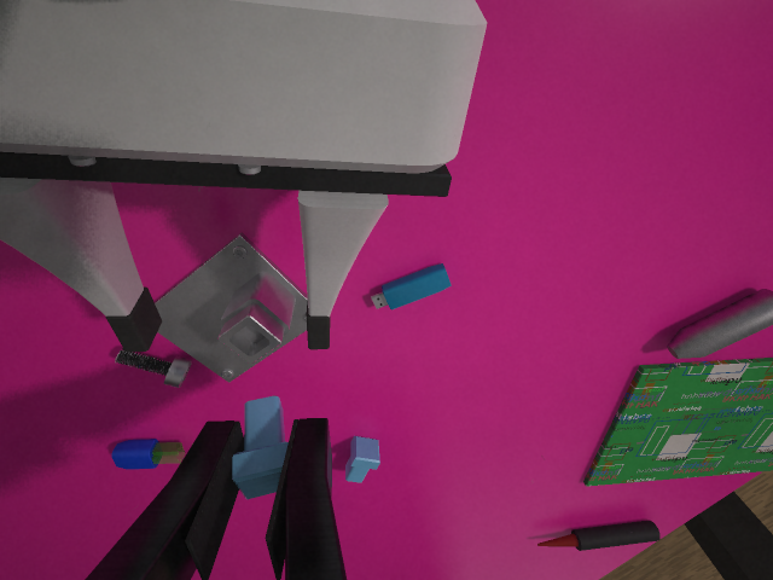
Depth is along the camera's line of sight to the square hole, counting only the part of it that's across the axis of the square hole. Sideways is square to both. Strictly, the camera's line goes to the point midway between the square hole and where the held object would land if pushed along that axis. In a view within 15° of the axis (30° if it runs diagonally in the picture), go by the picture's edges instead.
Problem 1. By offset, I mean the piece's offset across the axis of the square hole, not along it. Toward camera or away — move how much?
7.5 mm toward the camera.
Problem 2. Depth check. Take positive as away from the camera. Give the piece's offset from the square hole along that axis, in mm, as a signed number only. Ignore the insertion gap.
+7.5
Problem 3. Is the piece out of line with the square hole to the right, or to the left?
right
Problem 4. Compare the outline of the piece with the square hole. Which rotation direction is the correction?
Counterclockwise
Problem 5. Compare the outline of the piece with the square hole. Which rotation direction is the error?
Clockwise
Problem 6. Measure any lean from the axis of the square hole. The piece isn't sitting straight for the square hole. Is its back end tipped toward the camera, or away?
Away
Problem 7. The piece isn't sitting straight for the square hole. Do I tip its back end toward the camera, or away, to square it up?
Toward
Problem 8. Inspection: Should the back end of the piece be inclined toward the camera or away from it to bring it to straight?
The back end should be inclined 8° toward the camera.
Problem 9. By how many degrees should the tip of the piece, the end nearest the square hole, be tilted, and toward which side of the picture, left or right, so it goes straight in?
14° to the right
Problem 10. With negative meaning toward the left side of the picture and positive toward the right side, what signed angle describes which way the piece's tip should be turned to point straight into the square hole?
+14°
